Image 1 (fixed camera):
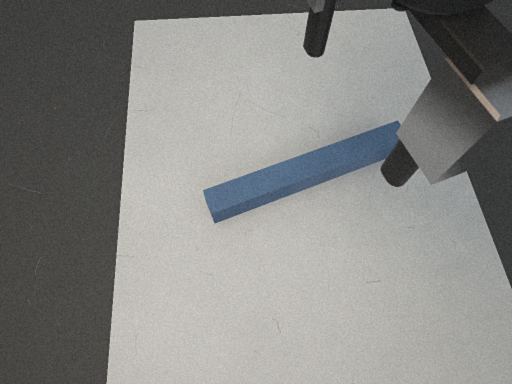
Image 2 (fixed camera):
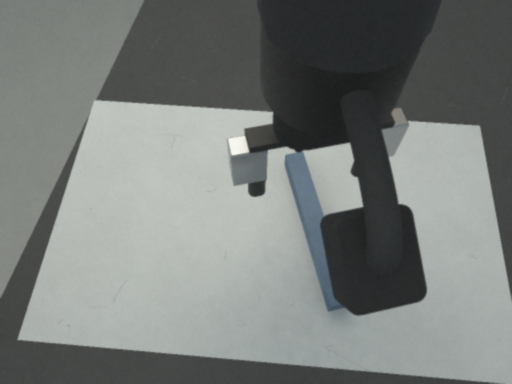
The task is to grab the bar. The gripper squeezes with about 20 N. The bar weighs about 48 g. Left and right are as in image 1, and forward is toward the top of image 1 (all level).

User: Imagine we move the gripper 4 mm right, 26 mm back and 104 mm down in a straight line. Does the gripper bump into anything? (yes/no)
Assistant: yes
